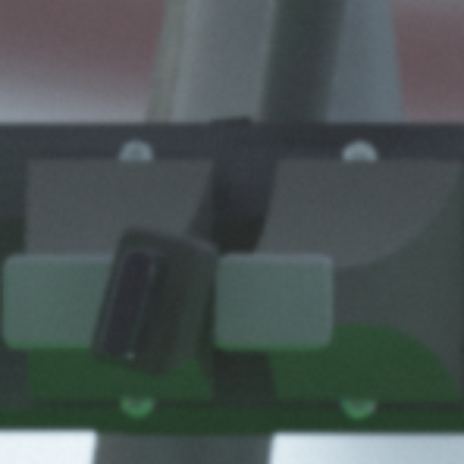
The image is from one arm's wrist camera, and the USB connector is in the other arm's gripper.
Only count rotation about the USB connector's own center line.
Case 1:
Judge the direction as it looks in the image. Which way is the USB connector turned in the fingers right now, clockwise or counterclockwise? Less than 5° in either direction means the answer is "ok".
Clockwise

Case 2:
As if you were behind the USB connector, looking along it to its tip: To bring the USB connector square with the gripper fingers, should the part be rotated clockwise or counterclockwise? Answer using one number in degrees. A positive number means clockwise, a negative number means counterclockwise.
15

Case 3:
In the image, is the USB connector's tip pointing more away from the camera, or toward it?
Toward

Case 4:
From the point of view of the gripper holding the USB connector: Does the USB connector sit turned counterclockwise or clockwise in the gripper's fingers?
Counterclockwise

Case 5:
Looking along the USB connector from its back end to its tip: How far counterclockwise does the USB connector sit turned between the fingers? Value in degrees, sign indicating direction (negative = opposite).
15
